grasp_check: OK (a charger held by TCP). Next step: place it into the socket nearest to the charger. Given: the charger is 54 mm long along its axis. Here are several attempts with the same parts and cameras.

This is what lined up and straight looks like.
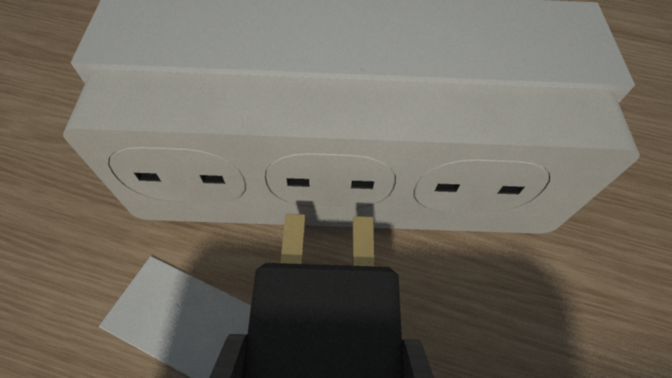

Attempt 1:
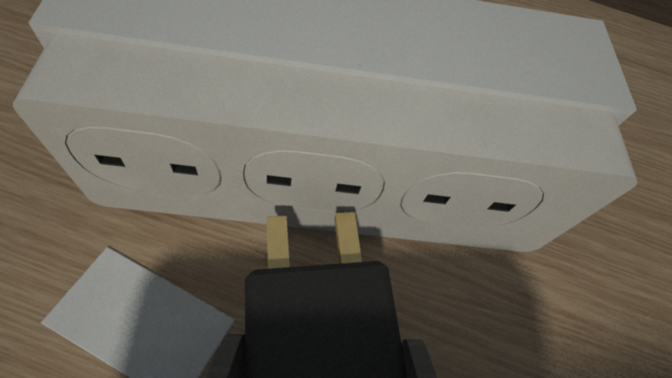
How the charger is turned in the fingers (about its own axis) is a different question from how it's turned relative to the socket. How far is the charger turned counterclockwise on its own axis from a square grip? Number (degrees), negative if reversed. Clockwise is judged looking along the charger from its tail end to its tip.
-5
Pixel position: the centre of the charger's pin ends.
[310, 216]
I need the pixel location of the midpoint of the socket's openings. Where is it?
[313, 184]
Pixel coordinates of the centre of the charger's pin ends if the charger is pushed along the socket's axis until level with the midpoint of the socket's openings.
[312, 196]

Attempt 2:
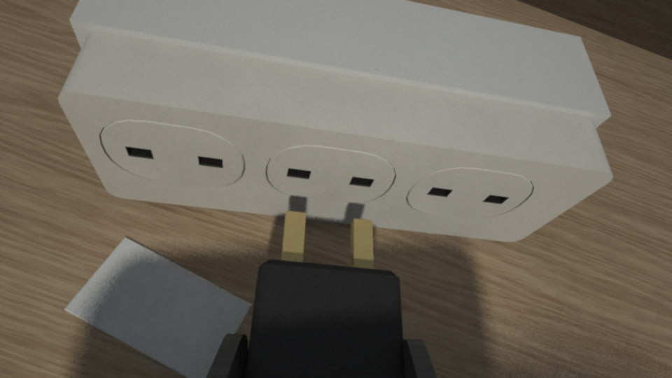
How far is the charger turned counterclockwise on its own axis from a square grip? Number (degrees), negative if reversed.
-10
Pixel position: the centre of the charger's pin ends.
[329, 217]
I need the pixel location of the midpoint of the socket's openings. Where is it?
[330, 177]
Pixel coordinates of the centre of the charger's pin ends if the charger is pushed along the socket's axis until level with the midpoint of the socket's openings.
[330, 178]

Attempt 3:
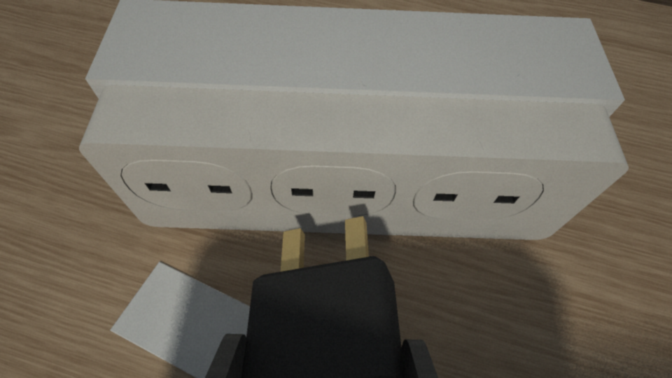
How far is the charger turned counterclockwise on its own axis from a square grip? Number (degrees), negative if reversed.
20
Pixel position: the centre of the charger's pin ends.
[324, 226]
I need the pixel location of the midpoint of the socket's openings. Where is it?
[333, 193]
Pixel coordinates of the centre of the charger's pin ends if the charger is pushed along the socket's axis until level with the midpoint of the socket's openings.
[325, 192]

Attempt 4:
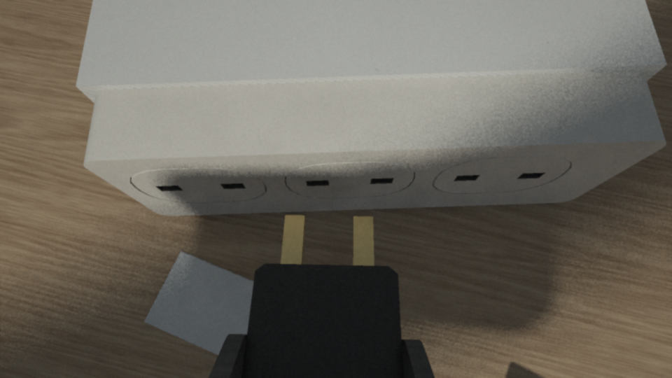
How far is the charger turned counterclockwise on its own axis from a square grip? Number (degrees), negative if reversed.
2
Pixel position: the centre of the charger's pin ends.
[329, 217]
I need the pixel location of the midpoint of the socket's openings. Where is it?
[349, 182]
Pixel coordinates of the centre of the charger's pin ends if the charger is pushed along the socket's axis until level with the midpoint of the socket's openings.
[328, 179]

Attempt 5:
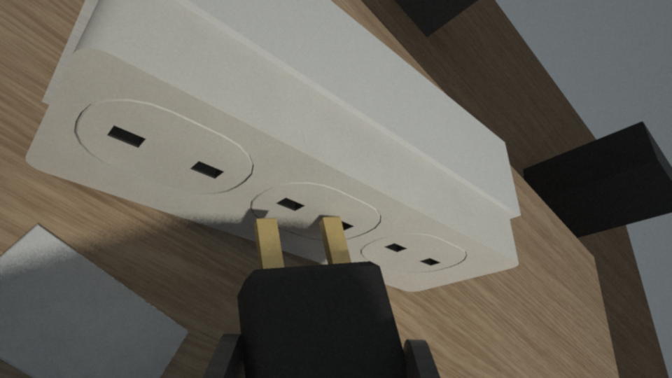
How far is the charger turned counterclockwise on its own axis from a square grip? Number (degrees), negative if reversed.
-19
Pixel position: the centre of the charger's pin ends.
[298, 219]
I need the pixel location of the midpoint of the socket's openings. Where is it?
[316, 215]
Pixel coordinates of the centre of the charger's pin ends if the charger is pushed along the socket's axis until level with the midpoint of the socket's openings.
[298, 210]

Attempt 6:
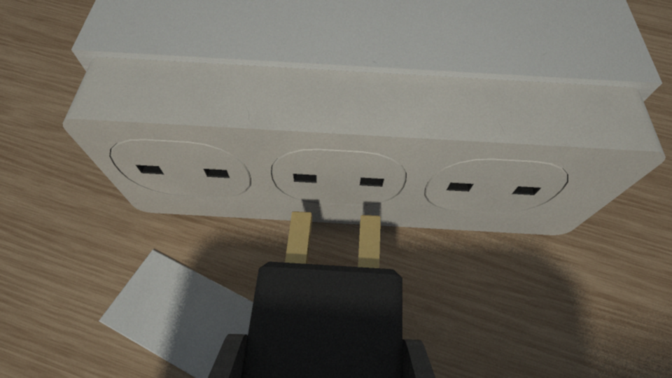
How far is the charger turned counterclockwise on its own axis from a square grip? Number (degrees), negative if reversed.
4
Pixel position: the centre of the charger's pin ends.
[336, 215]
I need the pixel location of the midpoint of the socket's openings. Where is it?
[338, 180]
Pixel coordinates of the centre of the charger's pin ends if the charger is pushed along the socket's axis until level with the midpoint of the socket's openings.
[337, 184]

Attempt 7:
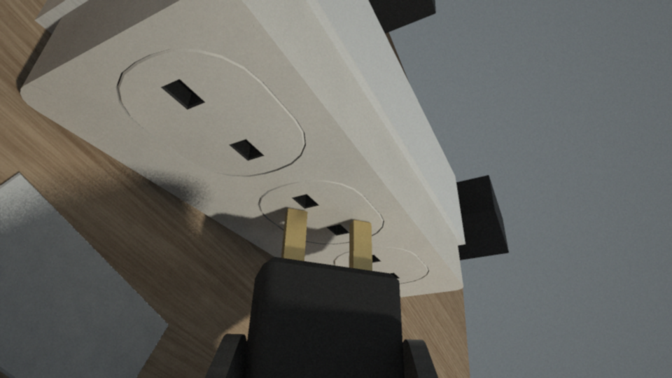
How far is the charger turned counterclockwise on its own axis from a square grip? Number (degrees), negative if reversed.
-18
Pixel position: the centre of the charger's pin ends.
[329, 217]
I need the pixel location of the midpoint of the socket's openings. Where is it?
[322, 216]
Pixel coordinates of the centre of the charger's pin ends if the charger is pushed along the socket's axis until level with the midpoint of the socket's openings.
[329, 216]
